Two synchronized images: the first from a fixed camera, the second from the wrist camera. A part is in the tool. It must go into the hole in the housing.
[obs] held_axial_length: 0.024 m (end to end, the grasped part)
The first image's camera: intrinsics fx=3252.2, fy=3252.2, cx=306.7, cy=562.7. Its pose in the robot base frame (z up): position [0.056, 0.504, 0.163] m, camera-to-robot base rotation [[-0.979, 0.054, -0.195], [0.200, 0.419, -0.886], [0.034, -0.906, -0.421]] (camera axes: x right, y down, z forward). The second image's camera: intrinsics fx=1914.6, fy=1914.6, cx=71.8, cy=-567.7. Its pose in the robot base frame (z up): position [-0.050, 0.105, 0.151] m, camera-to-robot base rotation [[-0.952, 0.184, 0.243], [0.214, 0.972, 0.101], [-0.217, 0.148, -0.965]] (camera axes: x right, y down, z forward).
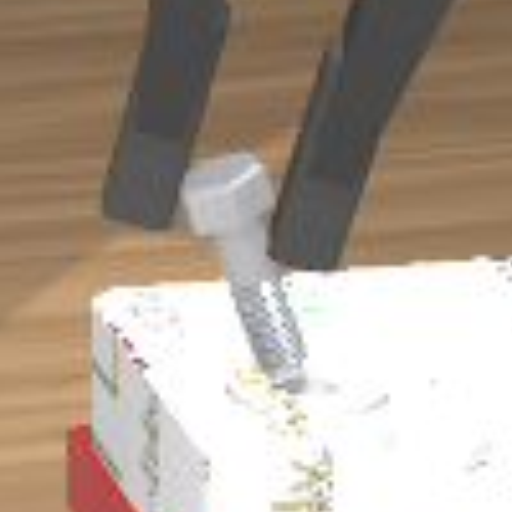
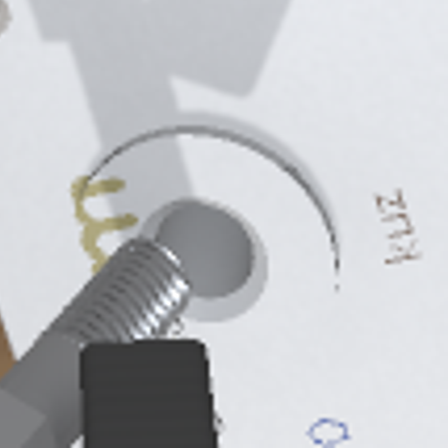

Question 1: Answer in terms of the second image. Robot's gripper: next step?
Tilt the part's tail end 18° right and 10° towards the camera, pivoting on its tip. Shift the part 3 mm right and 1 mm towards the camera. Then slide it straight in.
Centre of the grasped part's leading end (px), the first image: [283, 362]
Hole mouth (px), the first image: [308, 379]
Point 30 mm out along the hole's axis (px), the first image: [318, 119]
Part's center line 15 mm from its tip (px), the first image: [241, 244]
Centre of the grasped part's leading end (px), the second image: [155, 274]
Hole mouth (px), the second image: [201, 260]
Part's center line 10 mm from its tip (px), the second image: [78, 363]
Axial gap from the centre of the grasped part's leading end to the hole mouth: 2 mm
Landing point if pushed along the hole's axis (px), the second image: [160, 258]
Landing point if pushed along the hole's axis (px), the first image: [282, 379]
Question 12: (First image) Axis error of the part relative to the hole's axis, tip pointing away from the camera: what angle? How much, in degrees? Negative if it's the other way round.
5
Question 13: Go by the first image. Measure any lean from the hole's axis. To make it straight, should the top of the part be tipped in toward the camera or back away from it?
It should be tipped 5 degrees back away from the camera.
